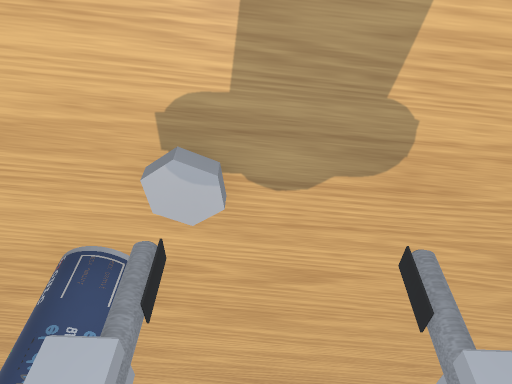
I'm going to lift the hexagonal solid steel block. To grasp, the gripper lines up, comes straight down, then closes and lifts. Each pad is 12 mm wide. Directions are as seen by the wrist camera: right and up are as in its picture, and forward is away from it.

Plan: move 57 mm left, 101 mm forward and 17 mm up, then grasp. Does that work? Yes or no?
Yes

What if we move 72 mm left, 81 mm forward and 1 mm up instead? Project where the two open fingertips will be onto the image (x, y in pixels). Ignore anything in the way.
[80, 226] and [231, 231]

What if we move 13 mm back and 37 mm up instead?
[155, 150] and [416, 157]

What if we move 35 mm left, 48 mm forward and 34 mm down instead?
[120, 299] and [299, 304]

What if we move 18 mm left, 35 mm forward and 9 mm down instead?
[145, 255] and [336, 261]
